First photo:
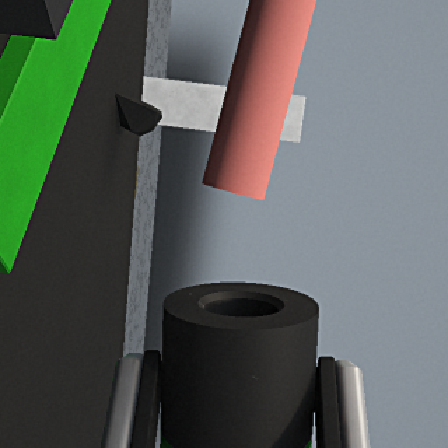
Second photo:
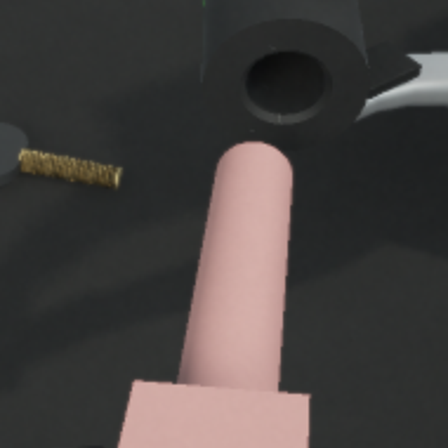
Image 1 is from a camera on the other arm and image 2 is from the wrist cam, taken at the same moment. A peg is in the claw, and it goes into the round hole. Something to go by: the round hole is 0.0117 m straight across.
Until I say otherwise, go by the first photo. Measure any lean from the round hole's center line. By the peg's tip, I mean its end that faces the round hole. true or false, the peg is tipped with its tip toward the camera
true
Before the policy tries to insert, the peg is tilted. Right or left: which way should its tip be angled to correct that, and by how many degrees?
Right, 13 degrees
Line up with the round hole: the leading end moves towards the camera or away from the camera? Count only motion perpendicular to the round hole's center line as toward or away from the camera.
towards
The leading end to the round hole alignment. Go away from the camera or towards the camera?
towards
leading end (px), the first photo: (232, 191)
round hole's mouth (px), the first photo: (241, 303)
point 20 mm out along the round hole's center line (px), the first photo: (246, 176)
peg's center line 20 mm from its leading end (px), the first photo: (264, 70)
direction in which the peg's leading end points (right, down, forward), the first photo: [-0.25, 0.97, 0.02]
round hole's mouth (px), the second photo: (285, 88)
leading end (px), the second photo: (254, 175)
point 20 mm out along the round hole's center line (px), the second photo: (292, 181)
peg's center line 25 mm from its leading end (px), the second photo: (241, 280)
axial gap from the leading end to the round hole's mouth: 17.0 mm
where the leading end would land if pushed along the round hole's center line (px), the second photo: (251, 97)
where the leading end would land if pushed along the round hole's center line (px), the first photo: (229, 293)
